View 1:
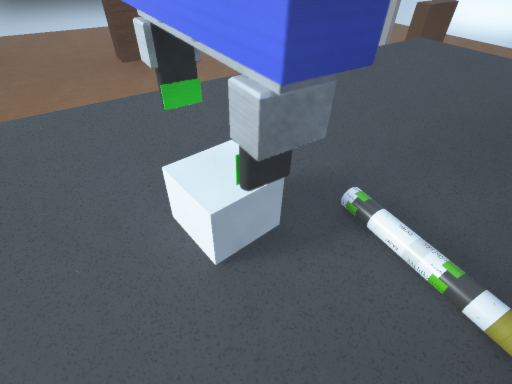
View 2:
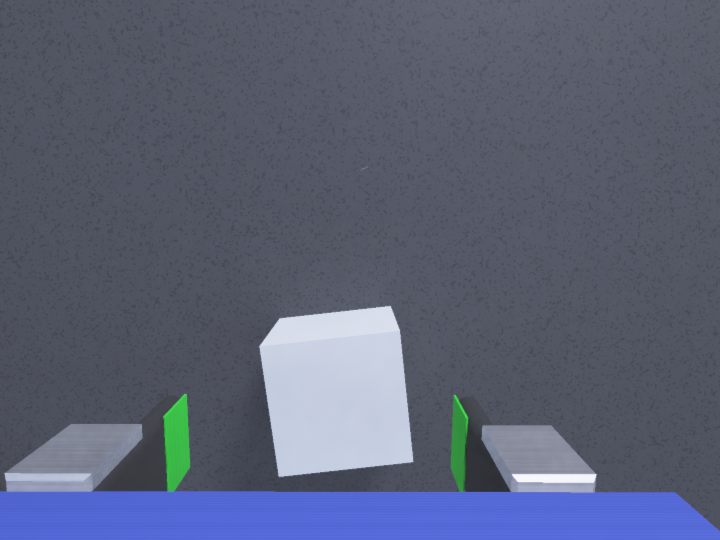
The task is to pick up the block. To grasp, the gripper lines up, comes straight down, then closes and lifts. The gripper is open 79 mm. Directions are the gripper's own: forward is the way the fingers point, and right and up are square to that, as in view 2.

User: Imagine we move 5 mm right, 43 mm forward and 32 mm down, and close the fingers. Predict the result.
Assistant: It's held firmly, and lifts cleanly.

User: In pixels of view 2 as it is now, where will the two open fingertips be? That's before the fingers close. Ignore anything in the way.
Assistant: (245, 450) and (438, 451)

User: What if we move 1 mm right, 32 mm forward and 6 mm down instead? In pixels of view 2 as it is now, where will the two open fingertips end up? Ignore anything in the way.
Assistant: (226, 401) and (435, 401)

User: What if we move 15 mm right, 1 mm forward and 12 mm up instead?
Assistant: (238, 391) and (503, 392)

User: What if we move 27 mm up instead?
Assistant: (184, 341) and (455, 343)

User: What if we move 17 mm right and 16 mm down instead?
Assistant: (246, 480) and (505, 481)
